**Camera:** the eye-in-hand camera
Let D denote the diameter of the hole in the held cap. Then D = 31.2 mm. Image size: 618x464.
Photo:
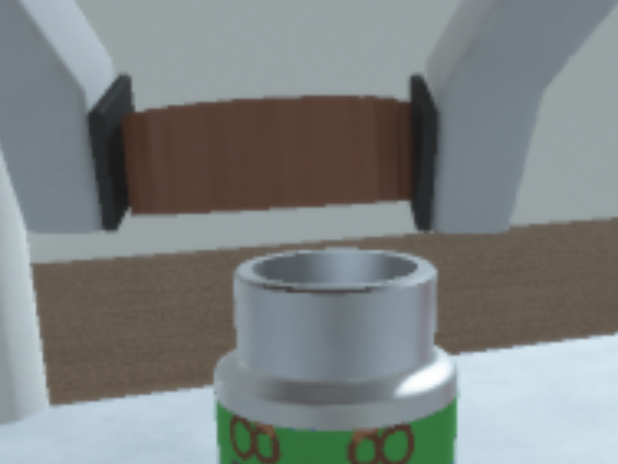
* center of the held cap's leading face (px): (272, 207)
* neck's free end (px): (334, 266)
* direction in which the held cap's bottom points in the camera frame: [0.06, 0.97, 0.25]
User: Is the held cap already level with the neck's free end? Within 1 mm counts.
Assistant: no
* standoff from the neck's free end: 1.09 cm
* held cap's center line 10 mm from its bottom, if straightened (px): (269, 126)
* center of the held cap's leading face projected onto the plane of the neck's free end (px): (275, 290)
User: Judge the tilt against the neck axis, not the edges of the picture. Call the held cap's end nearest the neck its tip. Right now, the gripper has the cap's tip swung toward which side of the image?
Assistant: Right
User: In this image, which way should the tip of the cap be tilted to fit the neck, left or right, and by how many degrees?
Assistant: Left, 2 degrees
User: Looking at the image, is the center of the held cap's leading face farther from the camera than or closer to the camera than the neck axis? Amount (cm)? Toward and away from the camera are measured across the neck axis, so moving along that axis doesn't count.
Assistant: Can't tell exactly from this view: probably between 1.70 cm closer and 0.60 cm closer. A closer look or another angle would help.
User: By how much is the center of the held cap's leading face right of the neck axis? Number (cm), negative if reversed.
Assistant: -0.84
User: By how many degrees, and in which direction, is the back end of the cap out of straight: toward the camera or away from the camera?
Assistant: 7°, away from the camera
